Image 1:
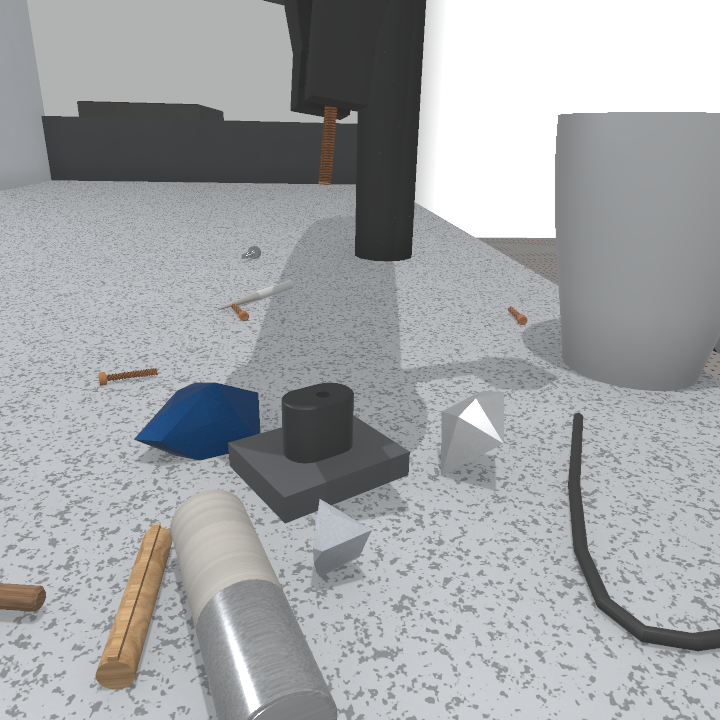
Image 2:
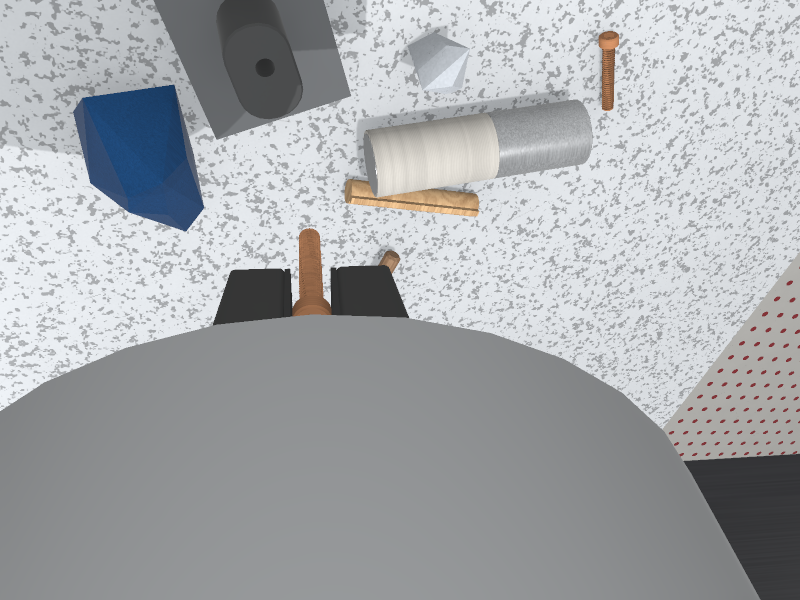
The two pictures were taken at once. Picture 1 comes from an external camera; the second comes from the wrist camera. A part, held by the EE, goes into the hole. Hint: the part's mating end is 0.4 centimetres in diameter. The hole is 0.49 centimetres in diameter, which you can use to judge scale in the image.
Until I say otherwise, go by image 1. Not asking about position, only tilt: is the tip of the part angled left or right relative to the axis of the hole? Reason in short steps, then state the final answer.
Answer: Tip at [324, 184]
20 mm back along its center line: [330, 114]
If it were straight, that would be at [324, 112]
The difference has a component of 5.8 px right
At about 3.42 px/mm, that's 5.8 / 3.42 = 1.7 mm
Its back end leans asin(1.7 / 20) = 5° that way, so its tip points left
Answer: Left
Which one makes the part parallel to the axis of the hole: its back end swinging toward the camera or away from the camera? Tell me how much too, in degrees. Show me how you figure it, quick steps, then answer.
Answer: If it were straight, the part would be seen about 85° from end-on
It's seen about 95° from end-on
Its back end leans 95 - 85 = 10° away from the camera, so its tip points toward the camera
Answer: 10° toward
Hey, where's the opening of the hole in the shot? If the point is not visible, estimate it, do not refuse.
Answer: [323, 394]
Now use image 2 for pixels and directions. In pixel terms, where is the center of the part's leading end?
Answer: [309, 236]
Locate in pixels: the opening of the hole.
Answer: [265, 67]
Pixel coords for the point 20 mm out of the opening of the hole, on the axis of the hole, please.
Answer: [275, 107]
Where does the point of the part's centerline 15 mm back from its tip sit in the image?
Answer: [310, 282]
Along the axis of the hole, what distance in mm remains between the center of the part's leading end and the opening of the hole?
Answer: 69.4 mm
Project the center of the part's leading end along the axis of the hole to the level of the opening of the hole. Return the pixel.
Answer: [264, 65]
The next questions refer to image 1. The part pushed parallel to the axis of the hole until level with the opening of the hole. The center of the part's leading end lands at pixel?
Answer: [324, 393]
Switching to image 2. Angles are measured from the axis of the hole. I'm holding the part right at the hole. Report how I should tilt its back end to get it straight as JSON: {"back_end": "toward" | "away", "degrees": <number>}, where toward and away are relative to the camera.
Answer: {"back_end": "away", "degrees": 9}
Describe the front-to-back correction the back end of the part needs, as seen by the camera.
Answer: Leaning away from the camera
